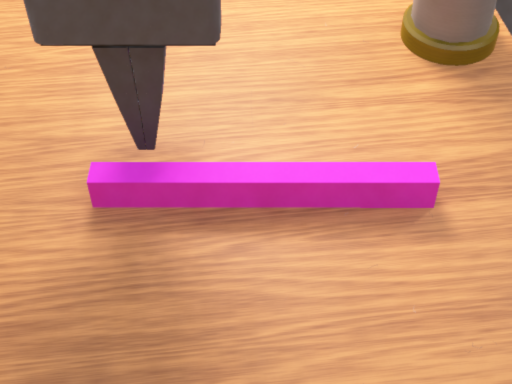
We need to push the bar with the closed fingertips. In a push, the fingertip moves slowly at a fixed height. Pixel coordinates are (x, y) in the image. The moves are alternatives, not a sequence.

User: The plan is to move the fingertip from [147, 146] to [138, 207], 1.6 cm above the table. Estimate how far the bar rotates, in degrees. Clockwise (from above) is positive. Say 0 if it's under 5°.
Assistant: -15

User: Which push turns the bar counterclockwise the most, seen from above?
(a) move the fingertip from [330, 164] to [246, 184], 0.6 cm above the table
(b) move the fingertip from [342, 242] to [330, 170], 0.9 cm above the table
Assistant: (b)

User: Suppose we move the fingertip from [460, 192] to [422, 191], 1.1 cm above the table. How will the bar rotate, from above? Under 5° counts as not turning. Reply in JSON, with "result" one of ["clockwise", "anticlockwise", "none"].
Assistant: {"result": "none"}

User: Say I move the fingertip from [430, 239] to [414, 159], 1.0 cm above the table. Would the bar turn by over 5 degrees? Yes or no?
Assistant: Yes

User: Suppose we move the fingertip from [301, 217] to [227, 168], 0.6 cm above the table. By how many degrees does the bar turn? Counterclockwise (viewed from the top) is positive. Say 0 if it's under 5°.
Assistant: 0

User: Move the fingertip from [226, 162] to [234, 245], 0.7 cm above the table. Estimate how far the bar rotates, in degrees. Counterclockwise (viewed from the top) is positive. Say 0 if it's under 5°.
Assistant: 30

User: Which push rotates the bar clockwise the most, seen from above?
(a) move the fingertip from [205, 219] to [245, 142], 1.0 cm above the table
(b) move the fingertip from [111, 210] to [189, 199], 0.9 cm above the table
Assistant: (a)
